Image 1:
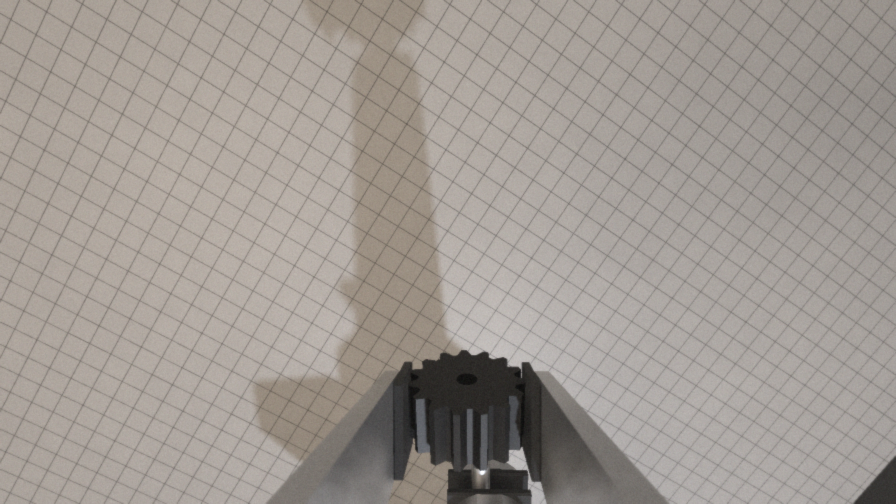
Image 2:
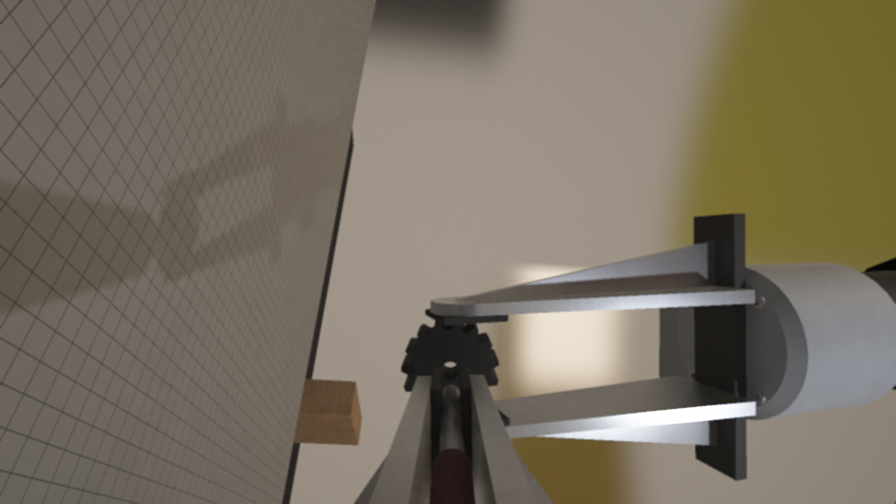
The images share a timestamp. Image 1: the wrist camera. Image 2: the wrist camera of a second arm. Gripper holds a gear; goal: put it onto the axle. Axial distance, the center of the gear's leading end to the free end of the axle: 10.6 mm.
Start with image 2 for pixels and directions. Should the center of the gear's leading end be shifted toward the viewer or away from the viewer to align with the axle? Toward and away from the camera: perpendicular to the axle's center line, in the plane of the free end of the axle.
away
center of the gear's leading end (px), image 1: (467, 430)
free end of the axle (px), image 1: (480, 463)
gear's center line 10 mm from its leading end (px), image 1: (466, 398)
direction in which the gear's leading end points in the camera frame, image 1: [0.01, 0.95, 0.30]
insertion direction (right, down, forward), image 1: [0.01, 0.95, 0.30]
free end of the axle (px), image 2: (450, 393)
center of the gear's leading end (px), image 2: (450, 371)
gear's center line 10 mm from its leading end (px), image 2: (450, 363)
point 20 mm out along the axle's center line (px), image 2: (450, 374)
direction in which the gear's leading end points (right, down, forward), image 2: [0.01, 0.01, -1.00]
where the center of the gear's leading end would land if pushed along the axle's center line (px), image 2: (450, 380)
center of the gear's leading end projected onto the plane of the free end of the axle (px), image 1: (467, 462)
